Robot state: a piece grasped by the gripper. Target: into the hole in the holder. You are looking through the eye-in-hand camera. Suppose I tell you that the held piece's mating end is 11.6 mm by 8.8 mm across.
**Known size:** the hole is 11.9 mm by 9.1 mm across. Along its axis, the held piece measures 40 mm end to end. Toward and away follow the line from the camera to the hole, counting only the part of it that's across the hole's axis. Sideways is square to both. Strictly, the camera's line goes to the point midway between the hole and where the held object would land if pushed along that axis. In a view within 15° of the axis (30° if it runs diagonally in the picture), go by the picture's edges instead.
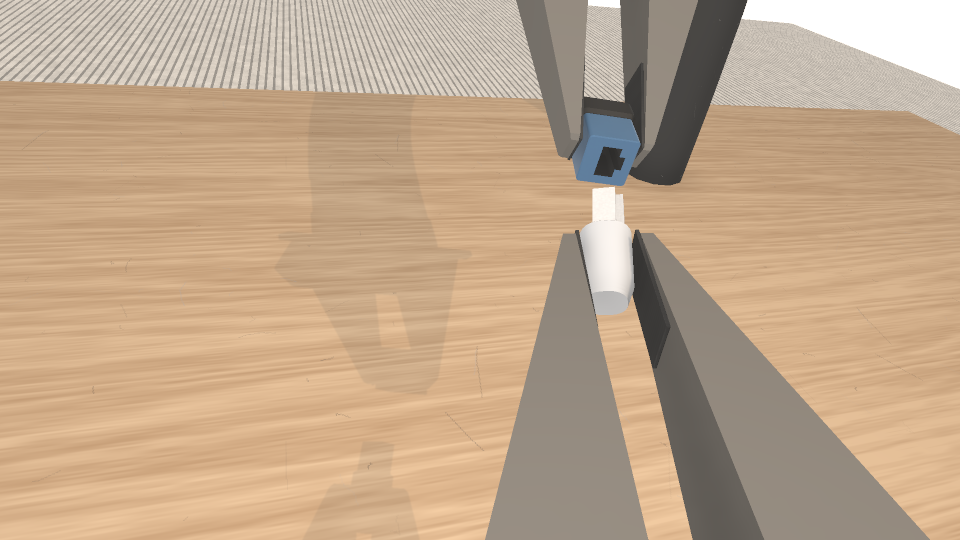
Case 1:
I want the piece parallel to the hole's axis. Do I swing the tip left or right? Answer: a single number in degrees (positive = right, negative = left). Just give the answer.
-9.2
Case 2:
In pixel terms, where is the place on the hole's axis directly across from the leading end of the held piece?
(622,212)
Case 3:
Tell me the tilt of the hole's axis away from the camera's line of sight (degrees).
34.9 deg
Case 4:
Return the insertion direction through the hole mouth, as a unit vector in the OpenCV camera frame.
[0.01, -0.69, 0.72]
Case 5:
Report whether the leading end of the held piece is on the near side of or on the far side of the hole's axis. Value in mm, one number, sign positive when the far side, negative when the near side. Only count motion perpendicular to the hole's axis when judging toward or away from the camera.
-6.4
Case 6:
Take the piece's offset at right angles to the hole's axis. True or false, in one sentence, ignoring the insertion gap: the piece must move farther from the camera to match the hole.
True, it must move farther from the camera.
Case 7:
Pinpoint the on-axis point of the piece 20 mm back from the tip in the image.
(605,248)
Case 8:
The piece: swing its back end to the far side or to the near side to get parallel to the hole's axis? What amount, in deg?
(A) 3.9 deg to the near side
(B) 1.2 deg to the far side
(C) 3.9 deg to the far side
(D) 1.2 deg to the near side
A
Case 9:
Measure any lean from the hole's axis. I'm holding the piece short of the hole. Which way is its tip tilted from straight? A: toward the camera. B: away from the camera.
A
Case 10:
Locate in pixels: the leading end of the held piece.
(605,201)
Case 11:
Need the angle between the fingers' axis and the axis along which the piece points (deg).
10.7 deg
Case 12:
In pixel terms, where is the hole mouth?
(607,162)
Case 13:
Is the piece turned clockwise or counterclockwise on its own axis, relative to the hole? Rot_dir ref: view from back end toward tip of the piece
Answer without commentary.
counterclockwise
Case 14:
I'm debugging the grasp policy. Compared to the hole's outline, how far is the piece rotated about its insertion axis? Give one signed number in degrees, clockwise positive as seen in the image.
-22.8°
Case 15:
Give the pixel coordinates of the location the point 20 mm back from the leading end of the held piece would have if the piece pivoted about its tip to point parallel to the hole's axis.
(616,243)
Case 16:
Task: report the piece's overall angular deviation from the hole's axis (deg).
10.0 deg
